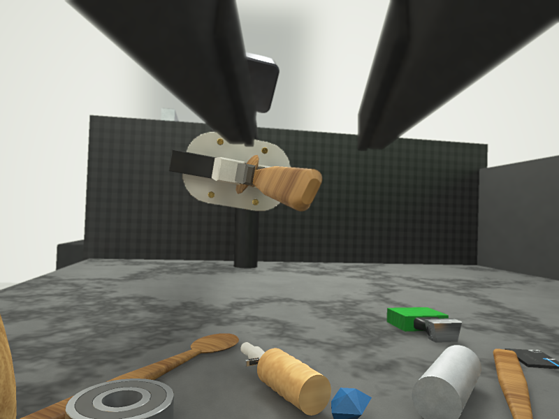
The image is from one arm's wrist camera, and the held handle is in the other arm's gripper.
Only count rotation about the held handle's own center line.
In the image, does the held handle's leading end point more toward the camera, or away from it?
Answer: Toward
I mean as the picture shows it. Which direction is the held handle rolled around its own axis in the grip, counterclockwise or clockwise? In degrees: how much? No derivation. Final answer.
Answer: Clockwise, 16°
